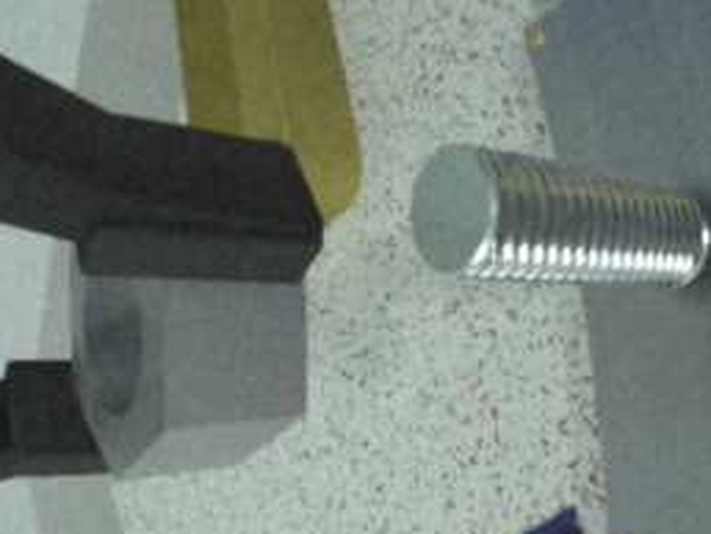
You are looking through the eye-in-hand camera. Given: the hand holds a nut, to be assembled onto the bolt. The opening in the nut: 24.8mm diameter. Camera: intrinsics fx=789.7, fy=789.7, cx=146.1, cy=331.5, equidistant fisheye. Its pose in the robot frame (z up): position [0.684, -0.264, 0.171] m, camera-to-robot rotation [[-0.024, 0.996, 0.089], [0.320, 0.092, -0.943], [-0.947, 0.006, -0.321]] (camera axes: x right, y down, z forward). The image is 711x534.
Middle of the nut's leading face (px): (237, 322)
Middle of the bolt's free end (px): (447, 210)
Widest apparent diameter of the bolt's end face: 126 px
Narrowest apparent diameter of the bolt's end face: 80 px
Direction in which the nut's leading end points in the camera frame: [0.93, -0.05, 0.37]
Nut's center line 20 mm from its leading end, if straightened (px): (109, 322)
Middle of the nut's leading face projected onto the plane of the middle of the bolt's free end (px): (435, 322)

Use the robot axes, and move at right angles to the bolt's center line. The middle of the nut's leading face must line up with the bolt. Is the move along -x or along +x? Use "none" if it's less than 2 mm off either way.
-x

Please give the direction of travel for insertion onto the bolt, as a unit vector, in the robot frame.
[0.00, 0.00, -1.00]

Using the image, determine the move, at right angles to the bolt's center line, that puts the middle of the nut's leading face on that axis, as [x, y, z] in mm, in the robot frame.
[-19.4, 2.3, 0.0]

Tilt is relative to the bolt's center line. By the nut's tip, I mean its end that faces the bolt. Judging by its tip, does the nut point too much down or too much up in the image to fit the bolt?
up

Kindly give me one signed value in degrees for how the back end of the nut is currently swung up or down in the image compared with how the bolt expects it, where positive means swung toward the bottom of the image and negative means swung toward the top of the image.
+2°

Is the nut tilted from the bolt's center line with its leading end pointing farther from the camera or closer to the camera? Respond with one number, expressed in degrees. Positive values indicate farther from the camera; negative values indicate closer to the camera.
4

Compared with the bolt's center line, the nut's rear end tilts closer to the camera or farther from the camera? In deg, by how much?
Closer, 4°
